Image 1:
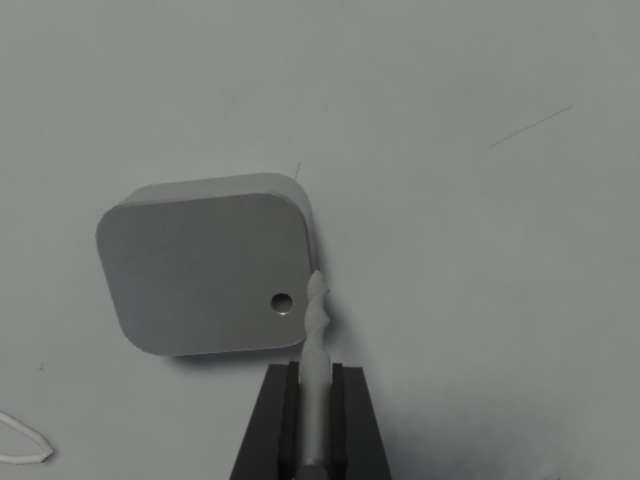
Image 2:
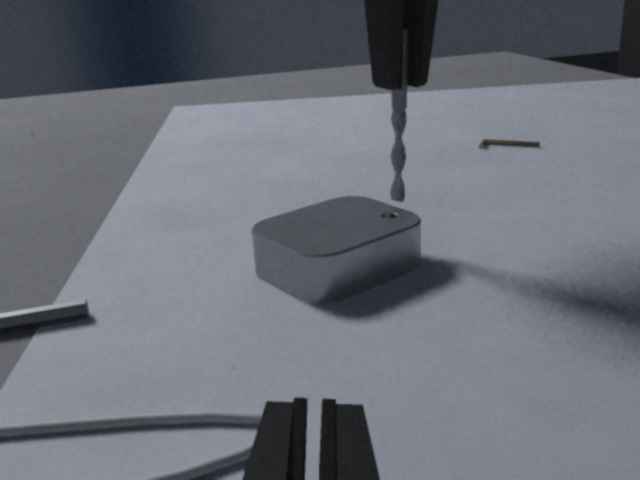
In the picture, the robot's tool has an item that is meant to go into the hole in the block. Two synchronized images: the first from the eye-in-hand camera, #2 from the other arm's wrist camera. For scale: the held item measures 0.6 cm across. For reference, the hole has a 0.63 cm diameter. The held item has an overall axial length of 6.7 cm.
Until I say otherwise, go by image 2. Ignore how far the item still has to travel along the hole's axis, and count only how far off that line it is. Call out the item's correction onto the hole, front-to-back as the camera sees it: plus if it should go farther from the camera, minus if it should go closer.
-13 mm

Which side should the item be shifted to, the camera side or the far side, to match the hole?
The camera side, 13 mm.

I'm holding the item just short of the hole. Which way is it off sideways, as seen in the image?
Right.

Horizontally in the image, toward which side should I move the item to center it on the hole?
The left.
